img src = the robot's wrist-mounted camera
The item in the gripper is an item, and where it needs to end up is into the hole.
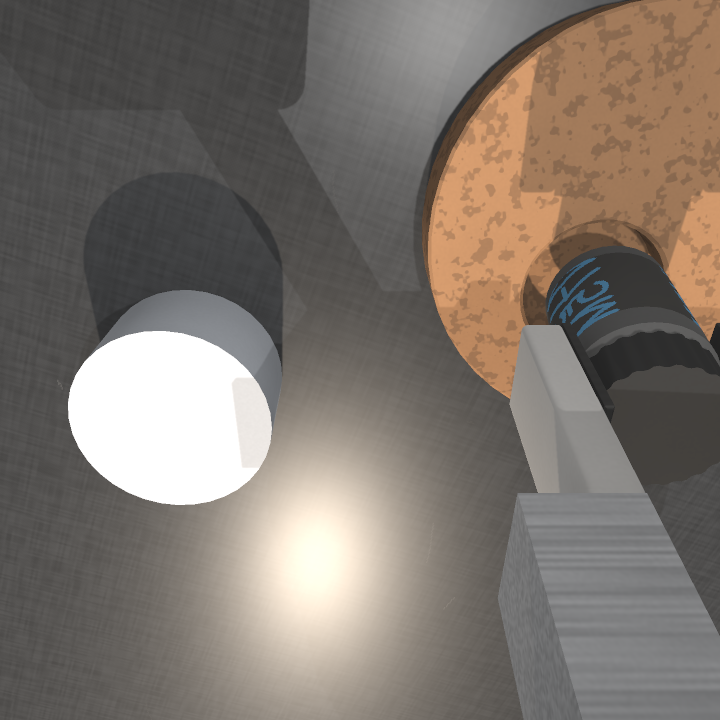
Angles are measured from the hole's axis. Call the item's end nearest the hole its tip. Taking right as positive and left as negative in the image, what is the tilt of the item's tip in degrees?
7°

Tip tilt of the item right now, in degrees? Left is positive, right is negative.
-7°

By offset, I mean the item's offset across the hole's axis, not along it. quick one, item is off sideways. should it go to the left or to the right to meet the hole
to the left

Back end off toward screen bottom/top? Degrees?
Toward screen bottom, 6°
